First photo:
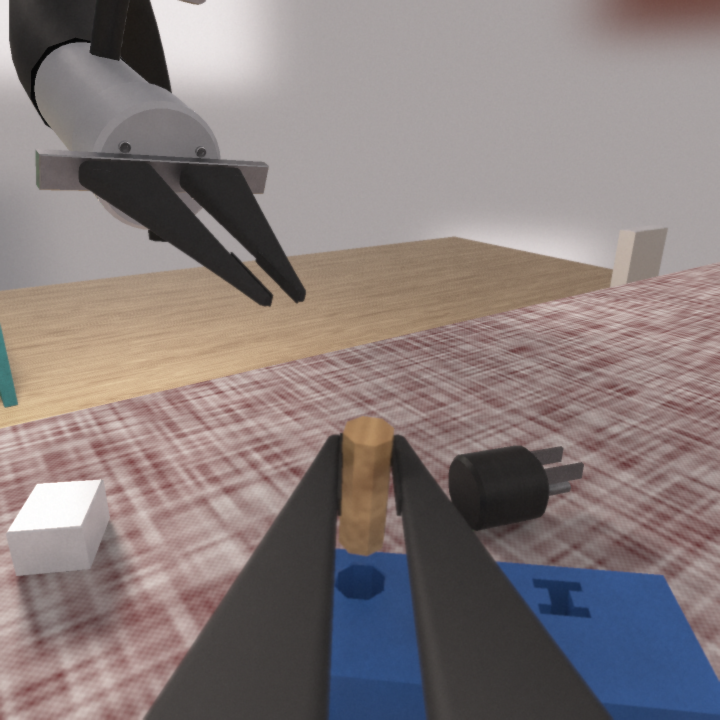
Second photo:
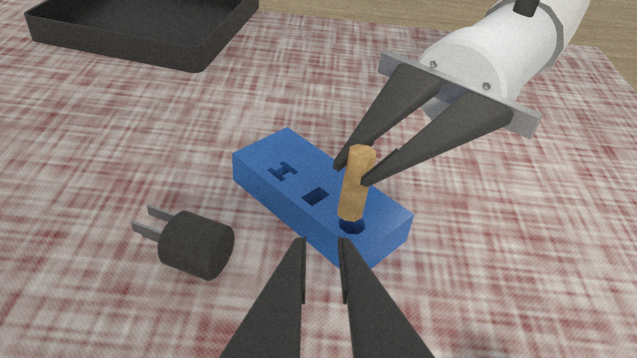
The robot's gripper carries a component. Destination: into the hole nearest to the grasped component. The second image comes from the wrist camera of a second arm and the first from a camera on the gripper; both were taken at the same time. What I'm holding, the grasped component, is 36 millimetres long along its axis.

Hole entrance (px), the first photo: (360, 580)
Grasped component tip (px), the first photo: (361, 538)
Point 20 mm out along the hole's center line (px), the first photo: (361, 520)
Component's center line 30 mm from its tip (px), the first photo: (367, 451)
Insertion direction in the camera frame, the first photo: [-0.01, 0.93, 0.37]
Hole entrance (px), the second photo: (352, 223)
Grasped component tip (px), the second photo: (349, 213)
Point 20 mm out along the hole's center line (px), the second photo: (357, 195)
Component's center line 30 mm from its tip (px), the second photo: (360, 162)
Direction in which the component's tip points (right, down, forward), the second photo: [-0.13, 0.82, 0.56]
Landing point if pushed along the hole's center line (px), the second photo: (346, 228)
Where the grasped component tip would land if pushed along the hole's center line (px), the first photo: (361, 569)
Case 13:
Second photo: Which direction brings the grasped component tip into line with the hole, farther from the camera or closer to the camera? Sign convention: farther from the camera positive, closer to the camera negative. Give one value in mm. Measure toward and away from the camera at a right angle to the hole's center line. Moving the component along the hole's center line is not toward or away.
3.7
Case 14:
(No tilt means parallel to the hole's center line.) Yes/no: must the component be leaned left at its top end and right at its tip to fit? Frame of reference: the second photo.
yes
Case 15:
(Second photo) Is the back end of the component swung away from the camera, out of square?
Yes
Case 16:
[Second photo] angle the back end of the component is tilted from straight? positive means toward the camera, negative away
-7°
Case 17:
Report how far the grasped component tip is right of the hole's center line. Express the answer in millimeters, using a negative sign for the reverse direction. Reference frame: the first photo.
0.2
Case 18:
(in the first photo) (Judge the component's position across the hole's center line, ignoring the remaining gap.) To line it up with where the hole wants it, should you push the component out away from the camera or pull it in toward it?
Pull in
